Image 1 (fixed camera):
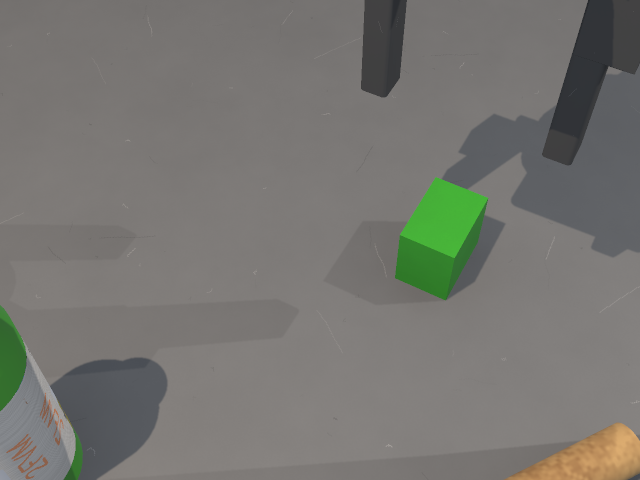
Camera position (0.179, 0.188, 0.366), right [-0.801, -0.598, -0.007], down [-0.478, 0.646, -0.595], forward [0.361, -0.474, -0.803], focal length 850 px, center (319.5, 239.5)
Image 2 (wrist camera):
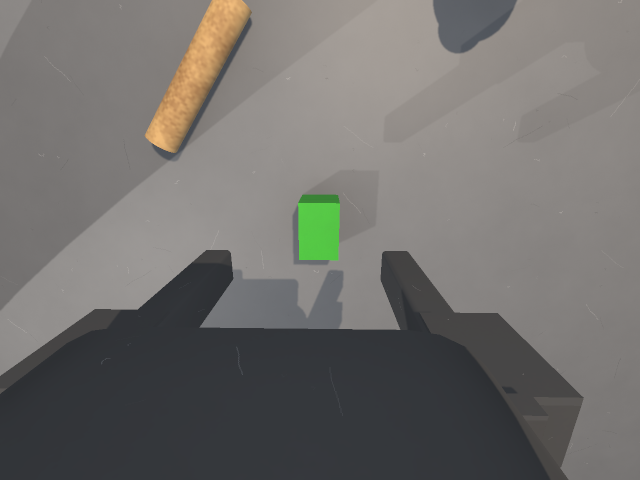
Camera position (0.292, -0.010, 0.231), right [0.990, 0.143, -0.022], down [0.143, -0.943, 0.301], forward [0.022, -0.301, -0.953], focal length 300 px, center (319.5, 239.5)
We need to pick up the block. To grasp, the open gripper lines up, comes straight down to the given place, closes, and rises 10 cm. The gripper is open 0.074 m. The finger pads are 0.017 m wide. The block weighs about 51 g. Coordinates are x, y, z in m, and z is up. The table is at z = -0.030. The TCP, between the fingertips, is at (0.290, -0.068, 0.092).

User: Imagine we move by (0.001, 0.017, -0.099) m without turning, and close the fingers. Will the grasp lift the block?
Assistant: Yes.

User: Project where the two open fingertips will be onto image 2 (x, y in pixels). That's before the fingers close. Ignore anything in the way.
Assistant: (272, 198) and (364, 198)

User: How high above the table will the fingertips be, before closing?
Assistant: 0.023 m

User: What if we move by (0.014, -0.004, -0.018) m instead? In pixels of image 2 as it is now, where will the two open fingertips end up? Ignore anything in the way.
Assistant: (266, 262) and (397, 263)

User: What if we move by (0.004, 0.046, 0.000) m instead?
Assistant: (247, 172) and (410, 172)

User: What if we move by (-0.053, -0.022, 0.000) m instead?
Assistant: (130, 288) and (271, 290)

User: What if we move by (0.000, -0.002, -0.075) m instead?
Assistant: (263, 228) and (362, 229)
